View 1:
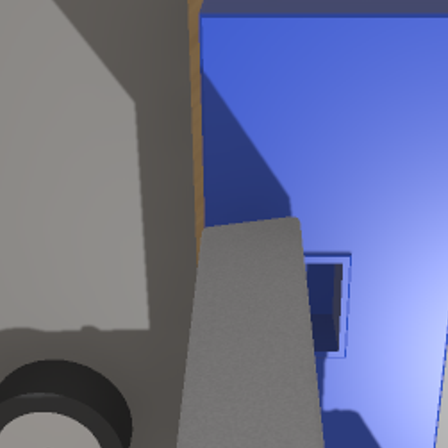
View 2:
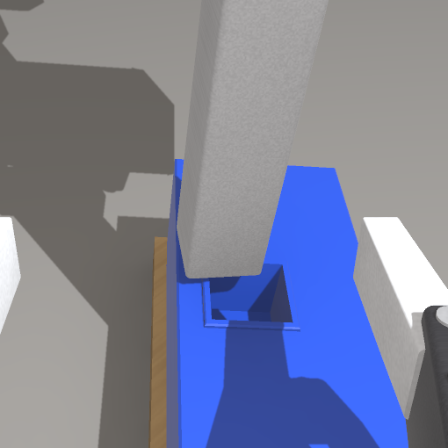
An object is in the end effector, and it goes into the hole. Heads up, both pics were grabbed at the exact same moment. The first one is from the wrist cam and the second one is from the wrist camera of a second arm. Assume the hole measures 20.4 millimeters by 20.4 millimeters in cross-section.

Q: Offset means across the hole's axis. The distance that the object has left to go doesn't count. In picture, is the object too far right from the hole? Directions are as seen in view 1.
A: No
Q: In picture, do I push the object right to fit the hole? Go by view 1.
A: Yes
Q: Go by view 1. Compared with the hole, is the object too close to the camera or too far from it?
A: Too close
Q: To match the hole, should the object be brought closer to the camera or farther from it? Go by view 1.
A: Farther
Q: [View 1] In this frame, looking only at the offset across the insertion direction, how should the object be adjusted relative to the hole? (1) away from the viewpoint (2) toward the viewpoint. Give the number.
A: 1
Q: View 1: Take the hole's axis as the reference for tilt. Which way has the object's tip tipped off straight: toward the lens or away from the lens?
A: Toward the lens, by 3°.
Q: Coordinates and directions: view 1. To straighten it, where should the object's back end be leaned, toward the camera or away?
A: It should be leaned toward the camera.
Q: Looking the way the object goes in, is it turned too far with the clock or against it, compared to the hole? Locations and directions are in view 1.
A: Against it
